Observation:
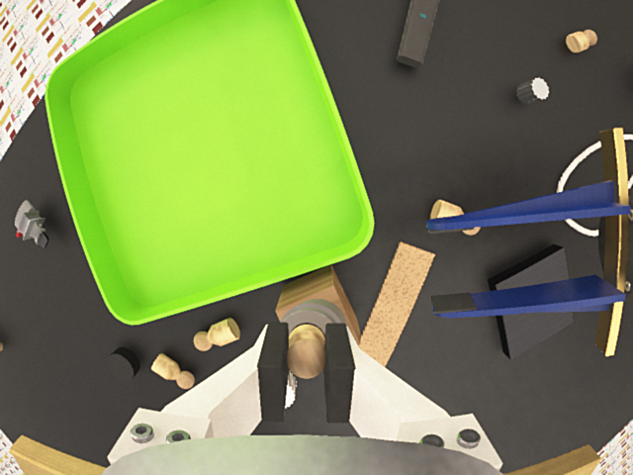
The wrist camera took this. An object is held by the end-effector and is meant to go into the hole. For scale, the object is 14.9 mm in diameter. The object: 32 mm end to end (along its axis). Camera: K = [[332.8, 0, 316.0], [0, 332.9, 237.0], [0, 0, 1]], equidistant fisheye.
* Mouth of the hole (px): [307, 341]
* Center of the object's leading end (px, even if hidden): [306, 342]
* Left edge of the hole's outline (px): [288, 340]
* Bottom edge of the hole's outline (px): [307, 358]
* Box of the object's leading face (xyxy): [289, 325, 323, 358]
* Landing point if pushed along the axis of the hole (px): [307, 341]
